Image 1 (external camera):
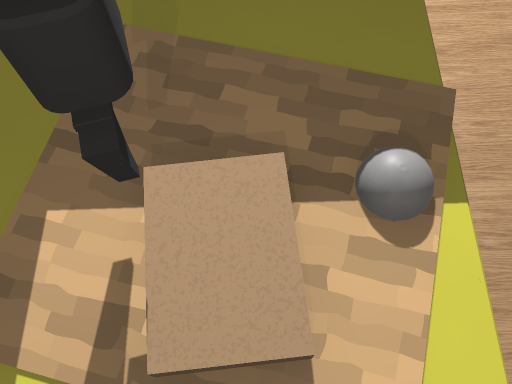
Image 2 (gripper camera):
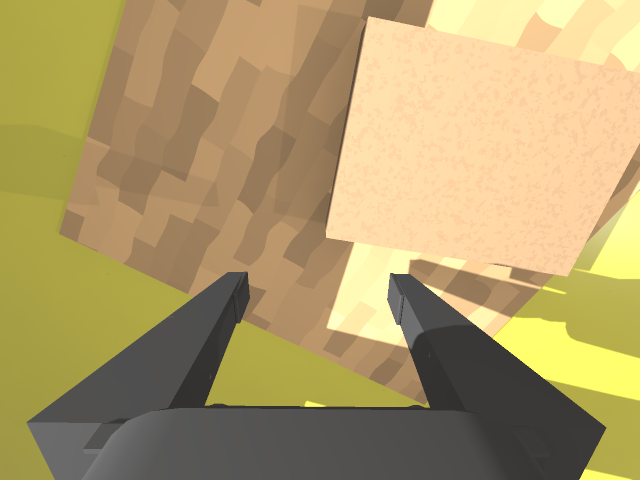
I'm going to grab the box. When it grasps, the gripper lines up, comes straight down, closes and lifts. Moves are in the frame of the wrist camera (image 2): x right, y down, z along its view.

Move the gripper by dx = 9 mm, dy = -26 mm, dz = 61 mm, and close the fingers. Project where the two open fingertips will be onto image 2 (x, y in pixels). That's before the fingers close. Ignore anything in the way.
[286, 229] and [381, 230]

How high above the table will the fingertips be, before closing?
7 mm

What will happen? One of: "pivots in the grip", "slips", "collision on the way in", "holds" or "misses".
collision on the way in

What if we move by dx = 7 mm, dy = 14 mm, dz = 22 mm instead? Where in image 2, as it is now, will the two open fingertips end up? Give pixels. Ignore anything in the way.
[273, 305] and [392, 306]

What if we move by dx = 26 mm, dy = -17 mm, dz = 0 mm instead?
[309, 244] and [448, 246]

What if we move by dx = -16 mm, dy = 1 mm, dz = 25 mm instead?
[230, 278] and [347, 279]

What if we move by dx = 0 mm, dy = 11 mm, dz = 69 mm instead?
[274, 286] and [364, 287]

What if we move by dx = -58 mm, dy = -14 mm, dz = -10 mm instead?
[97, 253] and [248, 254]

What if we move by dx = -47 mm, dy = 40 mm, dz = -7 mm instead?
[128, 384] and [275, 386]

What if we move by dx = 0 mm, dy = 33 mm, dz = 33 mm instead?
[263, 337] and [374, 338]
